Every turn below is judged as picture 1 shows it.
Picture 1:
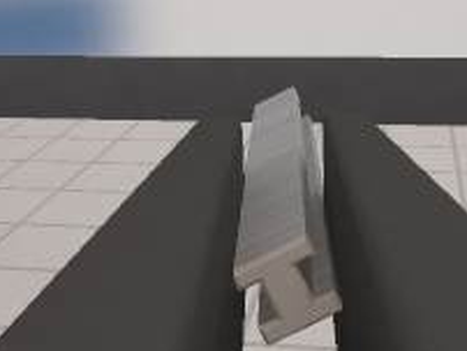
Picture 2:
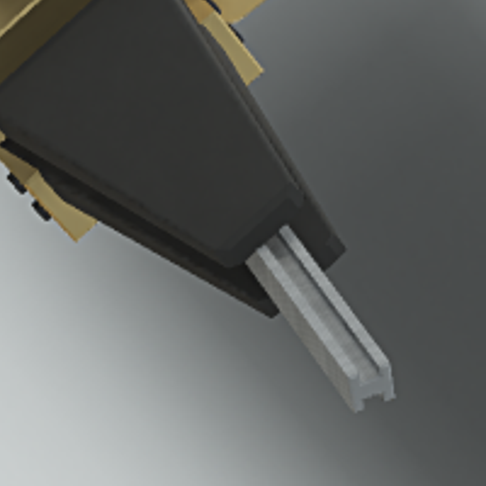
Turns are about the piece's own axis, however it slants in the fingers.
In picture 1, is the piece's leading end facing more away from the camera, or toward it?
away
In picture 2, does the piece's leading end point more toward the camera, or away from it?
toward
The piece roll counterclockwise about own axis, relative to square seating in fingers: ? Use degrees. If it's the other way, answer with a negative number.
+25
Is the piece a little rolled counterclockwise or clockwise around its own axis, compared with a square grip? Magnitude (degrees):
25° counterclockwise
